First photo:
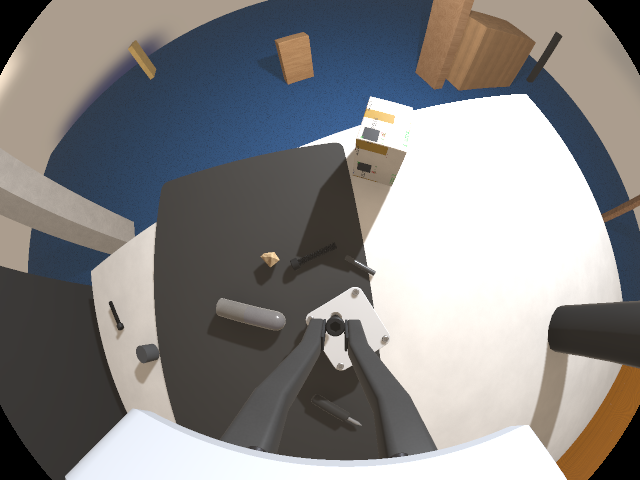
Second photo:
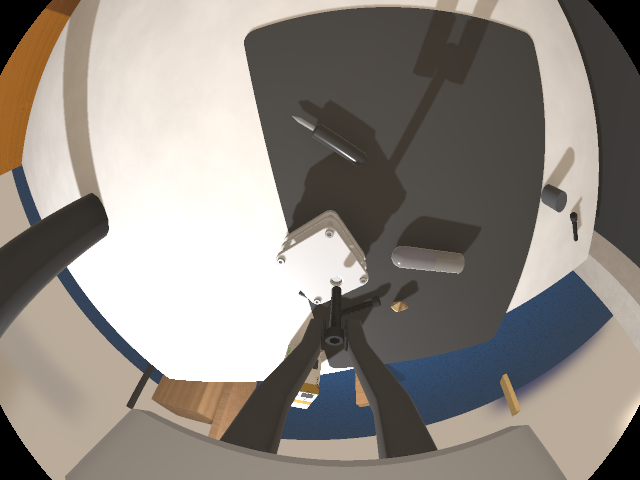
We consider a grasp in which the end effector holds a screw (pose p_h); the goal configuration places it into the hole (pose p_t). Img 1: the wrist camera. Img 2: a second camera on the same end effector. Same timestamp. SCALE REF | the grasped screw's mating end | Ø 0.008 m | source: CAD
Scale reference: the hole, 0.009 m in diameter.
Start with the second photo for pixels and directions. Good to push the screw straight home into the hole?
Yes. It's lined up and straight, so guide it straight in.
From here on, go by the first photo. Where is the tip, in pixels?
(335, 319)
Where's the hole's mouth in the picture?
(335, 318)
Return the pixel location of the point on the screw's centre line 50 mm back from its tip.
(335, 326)
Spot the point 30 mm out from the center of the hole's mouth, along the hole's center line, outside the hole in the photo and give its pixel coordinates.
(335, 322)
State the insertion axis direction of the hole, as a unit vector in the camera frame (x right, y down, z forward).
[0.07, 0.25, 0.97]
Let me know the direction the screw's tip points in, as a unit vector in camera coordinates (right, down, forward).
[0.07, 0.25, 0.97]
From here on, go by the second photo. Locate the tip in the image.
(336, 289)
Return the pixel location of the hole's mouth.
(336, 281)
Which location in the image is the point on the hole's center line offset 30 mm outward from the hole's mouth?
(336, 306)
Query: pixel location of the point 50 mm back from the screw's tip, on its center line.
(334, 340)
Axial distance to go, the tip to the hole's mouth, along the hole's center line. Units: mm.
10 mm
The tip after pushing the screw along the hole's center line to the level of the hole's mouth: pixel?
(336, 281)
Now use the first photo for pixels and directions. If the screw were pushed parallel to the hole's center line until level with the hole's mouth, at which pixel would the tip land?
(335, 317)
